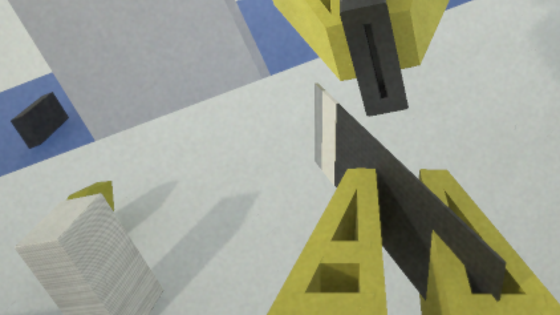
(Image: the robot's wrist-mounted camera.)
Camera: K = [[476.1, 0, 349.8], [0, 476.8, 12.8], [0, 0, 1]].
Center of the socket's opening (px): [376, 63]
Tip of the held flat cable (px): [315, 122]
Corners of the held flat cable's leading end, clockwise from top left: [314, 83], [317, 82], [317, 159], [314, 160]
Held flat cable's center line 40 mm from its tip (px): [426, 245]
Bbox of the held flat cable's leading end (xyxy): [314, 82, 317, 160]
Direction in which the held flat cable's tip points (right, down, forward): [-0.49, -0.29, 0.82]
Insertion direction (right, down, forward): [-0.03, -0.47, 0.88]
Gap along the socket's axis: 6 mm
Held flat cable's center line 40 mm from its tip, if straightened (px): [307, 301]
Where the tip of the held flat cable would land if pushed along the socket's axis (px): [316, 106]
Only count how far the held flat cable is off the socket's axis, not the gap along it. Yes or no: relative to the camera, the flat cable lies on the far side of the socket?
Yes
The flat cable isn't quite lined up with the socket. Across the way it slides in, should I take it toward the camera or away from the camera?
toward
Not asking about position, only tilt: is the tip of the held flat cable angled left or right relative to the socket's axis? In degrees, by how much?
Left, 28°
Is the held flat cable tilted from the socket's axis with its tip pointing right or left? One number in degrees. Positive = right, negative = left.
-28
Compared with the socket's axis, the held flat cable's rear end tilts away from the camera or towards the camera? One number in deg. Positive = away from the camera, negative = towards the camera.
-8
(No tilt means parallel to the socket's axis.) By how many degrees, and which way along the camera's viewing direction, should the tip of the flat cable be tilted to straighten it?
8° toward the camera
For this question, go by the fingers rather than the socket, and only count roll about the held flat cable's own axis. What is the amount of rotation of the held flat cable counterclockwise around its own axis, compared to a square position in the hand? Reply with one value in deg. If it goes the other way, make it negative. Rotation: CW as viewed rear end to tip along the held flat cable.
0
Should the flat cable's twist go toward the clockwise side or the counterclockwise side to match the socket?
counterclockwise
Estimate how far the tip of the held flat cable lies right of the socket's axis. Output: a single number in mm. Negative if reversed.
-14
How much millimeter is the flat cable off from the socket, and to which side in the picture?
14 mm to the left
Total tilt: 29°
